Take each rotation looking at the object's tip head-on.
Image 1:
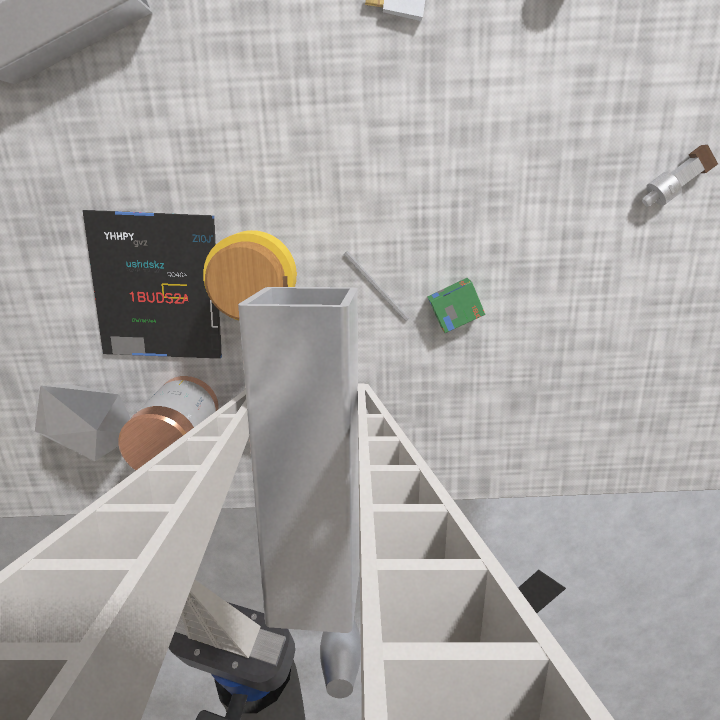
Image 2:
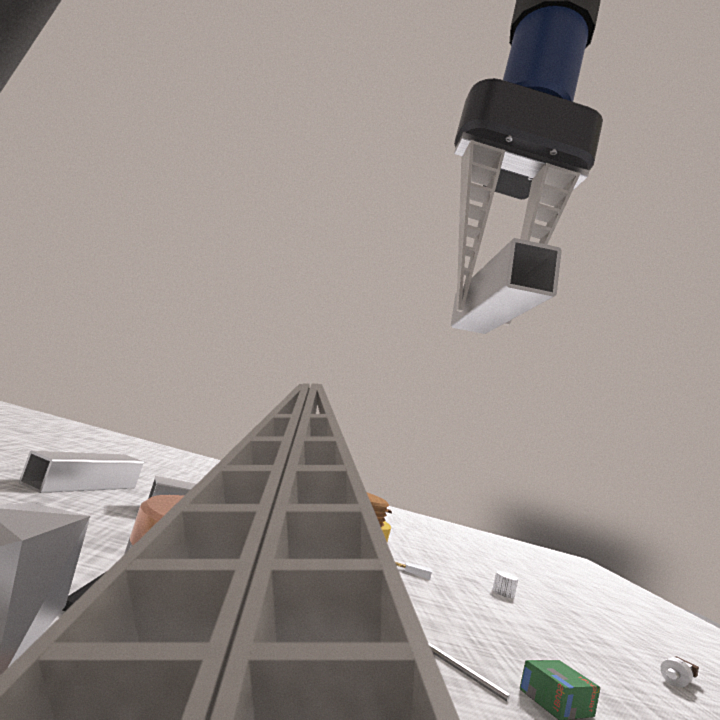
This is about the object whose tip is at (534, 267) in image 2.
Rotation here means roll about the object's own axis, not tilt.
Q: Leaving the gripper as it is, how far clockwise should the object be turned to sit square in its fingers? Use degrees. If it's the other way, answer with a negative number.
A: 5
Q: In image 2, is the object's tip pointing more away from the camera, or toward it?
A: toward
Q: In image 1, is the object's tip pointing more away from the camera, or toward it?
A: away
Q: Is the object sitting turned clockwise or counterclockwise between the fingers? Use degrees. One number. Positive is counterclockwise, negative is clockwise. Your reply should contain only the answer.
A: 5
